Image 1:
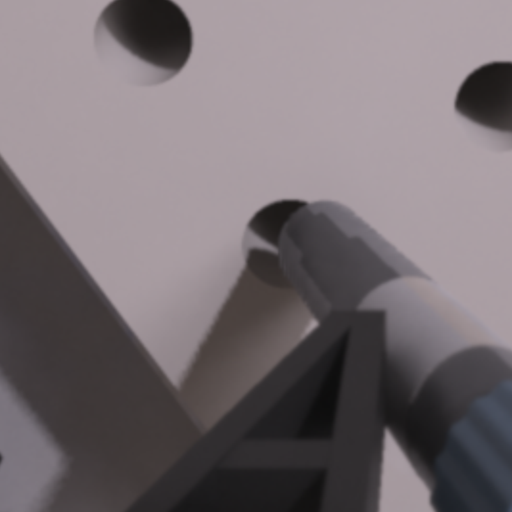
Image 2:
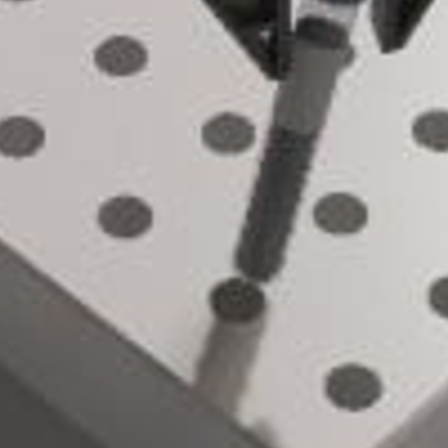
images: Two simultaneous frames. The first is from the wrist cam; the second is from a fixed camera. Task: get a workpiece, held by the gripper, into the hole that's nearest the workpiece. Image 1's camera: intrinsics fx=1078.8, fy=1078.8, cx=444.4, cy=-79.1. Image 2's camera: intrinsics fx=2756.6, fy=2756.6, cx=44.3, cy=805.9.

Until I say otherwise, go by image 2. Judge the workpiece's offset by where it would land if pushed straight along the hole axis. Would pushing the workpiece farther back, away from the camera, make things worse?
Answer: Yes
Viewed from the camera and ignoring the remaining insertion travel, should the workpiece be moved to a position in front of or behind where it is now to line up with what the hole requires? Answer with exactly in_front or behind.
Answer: in_front
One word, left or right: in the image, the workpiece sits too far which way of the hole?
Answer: right
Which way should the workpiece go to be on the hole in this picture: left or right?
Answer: left
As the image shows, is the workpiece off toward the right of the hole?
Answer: Yes
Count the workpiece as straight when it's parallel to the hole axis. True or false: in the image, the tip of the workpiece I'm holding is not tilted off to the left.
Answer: False
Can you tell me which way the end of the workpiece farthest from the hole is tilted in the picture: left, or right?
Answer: Right
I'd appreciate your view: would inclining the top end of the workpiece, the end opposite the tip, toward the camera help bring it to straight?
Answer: Yes
